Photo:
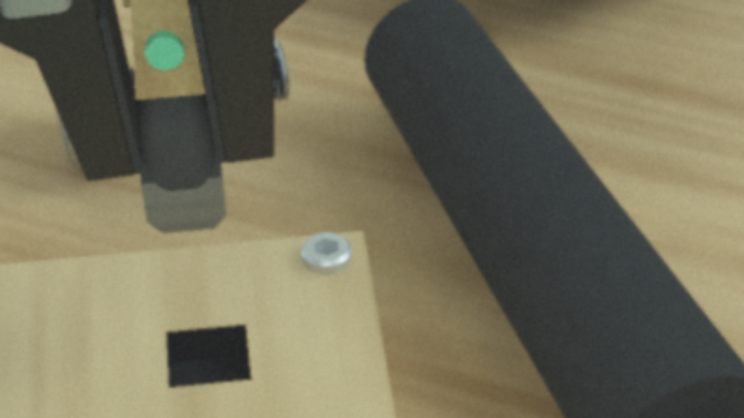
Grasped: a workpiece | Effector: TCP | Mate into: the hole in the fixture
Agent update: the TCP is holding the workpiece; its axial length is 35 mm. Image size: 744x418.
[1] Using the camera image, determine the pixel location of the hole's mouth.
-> (208, 355)
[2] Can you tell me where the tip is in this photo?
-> (187, 215)
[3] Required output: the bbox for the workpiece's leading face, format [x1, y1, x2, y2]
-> [161, 196, 214, 233]
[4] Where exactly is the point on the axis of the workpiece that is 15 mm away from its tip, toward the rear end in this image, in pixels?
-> (174, 109)
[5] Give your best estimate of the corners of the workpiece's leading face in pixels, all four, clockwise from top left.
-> (161, 201), (211, 196), (214, 229), (162, 233)
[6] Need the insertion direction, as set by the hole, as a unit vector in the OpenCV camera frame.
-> [0.01, 0.68, 0.73]
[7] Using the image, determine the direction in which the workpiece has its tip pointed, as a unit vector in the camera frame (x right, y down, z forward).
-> [0.01, 0.69, 0.72]
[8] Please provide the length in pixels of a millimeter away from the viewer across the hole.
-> 5.5
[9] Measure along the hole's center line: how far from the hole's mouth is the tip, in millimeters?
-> 23 mm
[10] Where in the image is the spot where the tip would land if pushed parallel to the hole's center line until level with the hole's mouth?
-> (206, 356)
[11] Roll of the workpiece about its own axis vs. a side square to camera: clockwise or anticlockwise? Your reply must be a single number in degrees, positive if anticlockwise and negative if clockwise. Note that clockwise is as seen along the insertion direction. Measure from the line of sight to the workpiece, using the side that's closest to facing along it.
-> -2
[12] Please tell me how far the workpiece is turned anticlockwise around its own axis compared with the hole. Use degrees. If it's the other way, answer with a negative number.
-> 0
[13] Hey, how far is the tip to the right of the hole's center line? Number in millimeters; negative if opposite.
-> 0
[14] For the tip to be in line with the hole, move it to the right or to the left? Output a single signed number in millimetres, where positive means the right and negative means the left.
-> 0
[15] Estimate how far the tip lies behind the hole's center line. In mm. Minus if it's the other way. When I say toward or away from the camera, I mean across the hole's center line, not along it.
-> 0
